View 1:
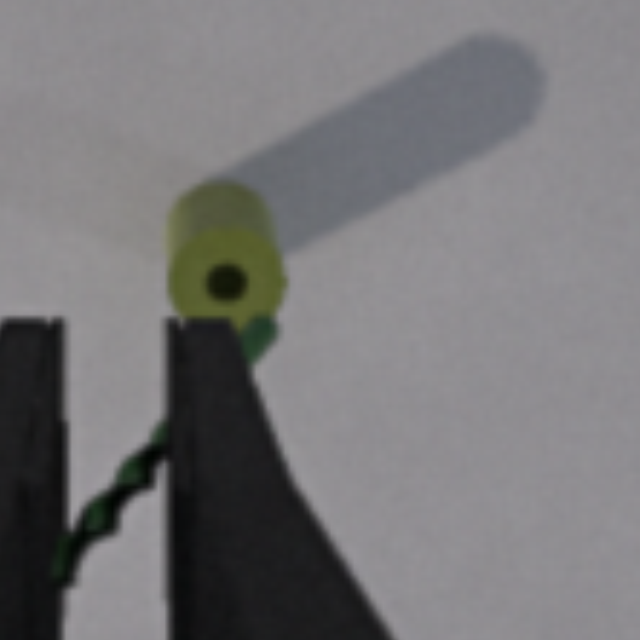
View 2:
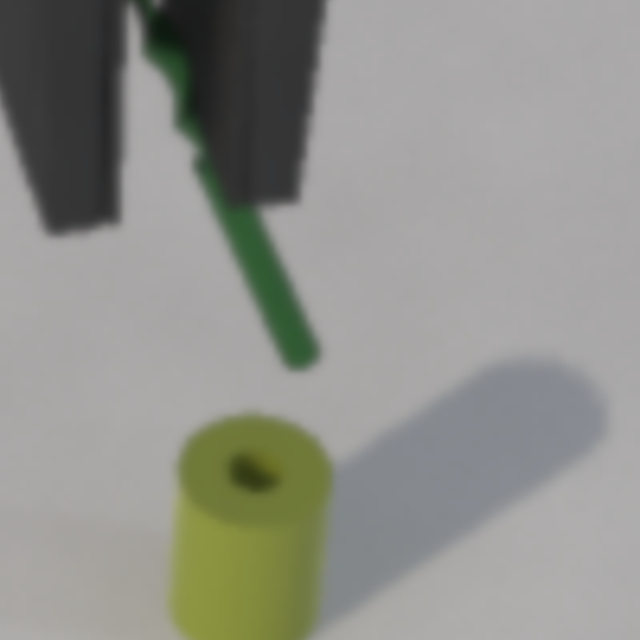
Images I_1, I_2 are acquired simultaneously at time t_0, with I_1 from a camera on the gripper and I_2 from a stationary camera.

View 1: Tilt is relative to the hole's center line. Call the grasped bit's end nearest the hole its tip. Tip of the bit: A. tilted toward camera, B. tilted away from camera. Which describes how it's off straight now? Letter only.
B

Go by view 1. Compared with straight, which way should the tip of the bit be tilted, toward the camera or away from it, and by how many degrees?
Toward the camera, 5°

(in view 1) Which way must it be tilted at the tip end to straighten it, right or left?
left

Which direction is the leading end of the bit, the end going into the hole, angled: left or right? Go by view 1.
right

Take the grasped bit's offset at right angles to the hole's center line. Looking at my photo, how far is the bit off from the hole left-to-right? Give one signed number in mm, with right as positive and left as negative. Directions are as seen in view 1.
+2.8 mm

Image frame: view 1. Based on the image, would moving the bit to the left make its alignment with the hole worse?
No

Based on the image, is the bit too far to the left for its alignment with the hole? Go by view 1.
No
